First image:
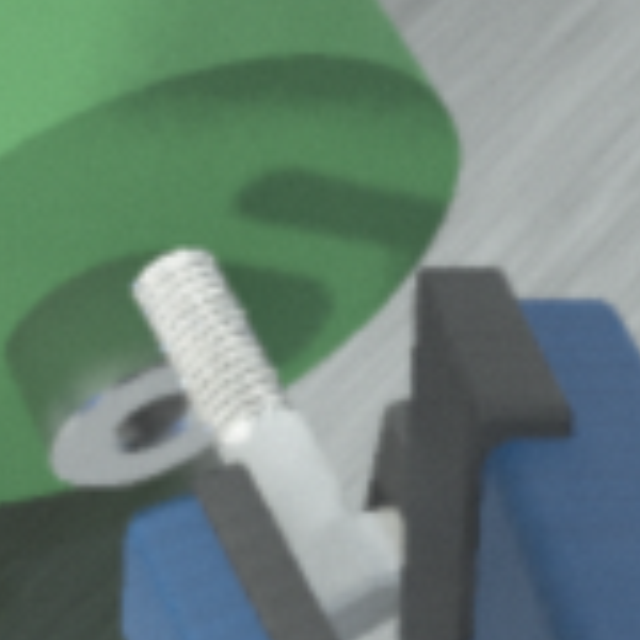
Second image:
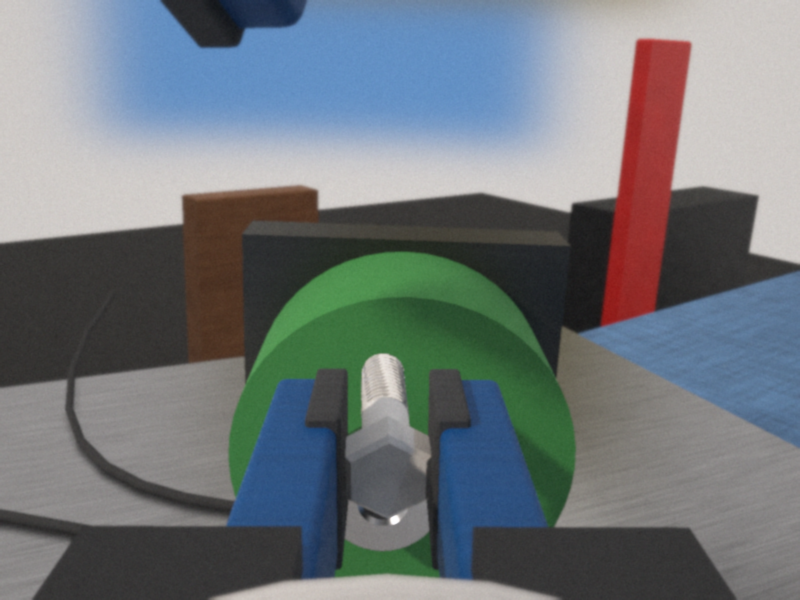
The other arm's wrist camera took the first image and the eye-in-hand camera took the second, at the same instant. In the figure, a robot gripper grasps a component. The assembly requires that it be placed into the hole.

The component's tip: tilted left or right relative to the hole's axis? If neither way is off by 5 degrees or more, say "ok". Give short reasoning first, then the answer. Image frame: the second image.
Tip at (382, 372)
30 mm back along its center line: (387, 458)
If it were straight, that would be at (380, 448)
The difference has a component of 7.0 px right
At about 6.58 px/mm, that's 7.0 / 6.58 = 1.1 mm
Its rear end leans asin(1.1 / 30) = 2° that way, so its tip points left
Answer: ok
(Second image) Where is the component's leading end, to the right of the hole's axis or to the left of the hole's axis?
Left
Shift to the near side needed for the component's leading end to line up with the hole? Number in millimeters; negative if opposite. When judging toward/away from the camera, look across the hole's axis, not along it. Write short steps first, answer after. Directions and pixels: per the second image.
The second image: tip at (382, 372), hole at (383, 503)
The first image: tip at (171, 273), hole at (157, 422)
Let g be the gap along the axis, d the offset away from the second image's camera, and s the offset to the right in the second image
s ≈ -0.6 mm
In the second image it looks -23.8 mm out along the axis: 0.53 g + 0.85 d = -23.8
In the first image it looks -11.4 mm out along the axis: 0.9 g + 0.41 d + 0.12 s = -11.4
Solving: g = 0.2 mm, d = -28.1 mm
Answer: -28.1
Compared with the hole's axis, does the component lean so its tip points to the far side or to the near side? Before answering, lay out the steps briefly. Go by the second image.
If it were straight, the component would be seen about 23° from end-on
It's seen about 26° from end-on
Its rear end leans 26 - 23 = 3° to the far side, so its tip points to the near side
Answer: Near side
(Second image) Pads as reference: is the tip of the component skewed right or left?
Left
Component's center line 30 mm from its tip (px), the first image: (326, 557)
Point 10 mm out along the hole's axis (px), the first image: (198, 506)
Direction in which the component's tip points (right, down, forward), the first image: [-0.42, -0.76, 0.50]
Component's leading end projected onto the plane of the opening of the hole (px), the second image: (382, 371)
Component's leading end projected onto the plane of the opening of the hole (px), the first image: (170, 270)
